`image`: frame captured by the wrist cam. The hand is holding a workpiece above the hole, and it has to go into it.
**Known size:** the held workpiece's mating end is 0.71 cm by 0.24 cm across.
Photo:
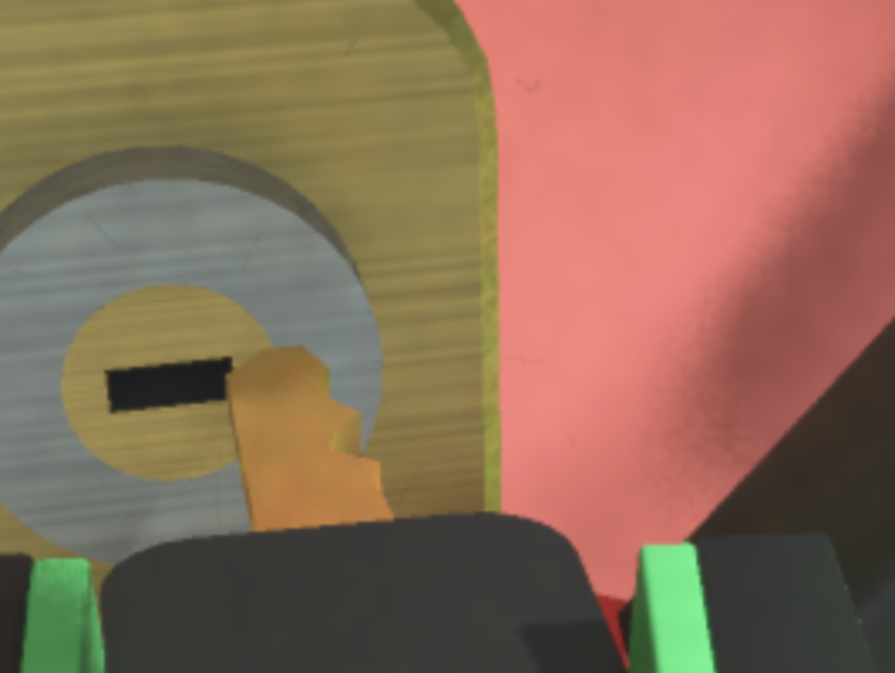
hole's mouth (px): x=170, y=384
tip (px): x=284, y=366
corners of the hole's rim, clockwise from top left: x=104, y=369, x=231, y=356, x=235, y=399, x=110, y=413
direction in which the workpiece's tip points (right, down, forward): [-0.18, -0.58, 0.80]
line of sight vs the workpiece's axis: 26.5 deg
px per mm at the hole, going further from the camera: 15.0
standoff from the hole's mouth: 0.0066 m
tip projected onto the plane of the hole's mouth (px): x=269, y=316
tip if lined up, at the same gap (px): x=182, y=436
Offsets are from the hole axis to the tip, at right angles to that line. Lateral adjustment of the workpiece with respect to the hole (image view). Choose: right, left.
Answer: Left
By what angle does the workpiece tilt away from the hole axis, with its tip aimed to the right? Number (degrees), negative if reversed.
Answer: 1.4
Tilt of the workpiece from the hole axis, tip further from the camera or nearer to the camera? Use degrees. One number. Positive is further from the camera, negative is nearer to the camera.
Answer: 1.0
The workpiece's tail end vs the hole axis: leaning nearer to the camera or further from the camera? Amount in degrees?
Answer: nearer, 1.0 deg
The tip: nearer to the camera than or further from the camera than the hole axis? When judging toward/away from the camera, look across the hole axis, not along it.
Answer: nearer
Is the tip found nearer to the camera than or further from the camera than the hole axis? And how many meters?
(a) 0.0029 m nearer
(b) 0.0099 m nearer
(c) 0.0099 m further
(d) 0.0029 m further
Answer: a
